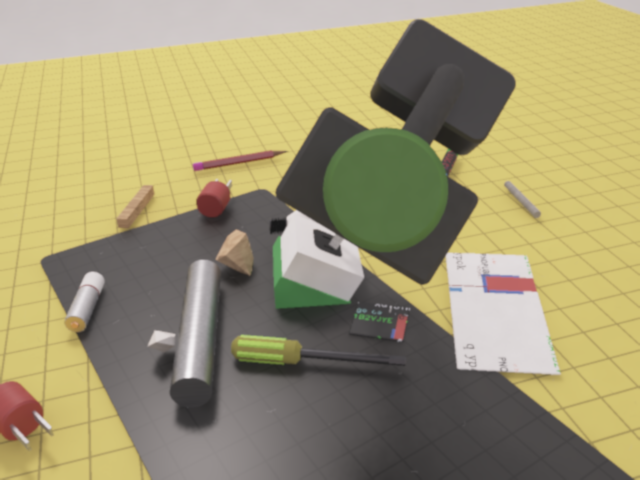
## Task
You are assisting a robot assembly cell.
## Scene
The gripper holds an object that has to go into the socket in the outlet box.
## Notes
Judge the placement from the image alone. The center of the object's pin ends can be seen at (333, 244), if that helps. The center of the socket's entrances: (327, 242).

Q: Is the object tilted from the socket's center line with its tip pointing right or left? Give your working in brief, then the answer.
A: Tip at (333, 244)
10 mm back along its center line: (342, 233)
If it were straight, that would be at (340, 233)
The difference has a component of 1.3 px right
At about 1.43 px/mm, that's 1.3 / 1.43 = 0.9 mm
Its tail end leans asin(0.9 / 10) = 5° that way, so its tip points left
Answer: Left

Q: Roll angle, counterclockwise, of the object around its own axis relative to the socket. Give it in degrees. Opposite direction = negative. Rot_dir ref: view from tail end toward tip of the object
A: -20
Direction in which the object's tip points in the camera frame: [-0.56, 0.75, 0.35]
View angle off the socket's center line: 64°
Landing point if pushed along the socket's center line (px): (333, 245)
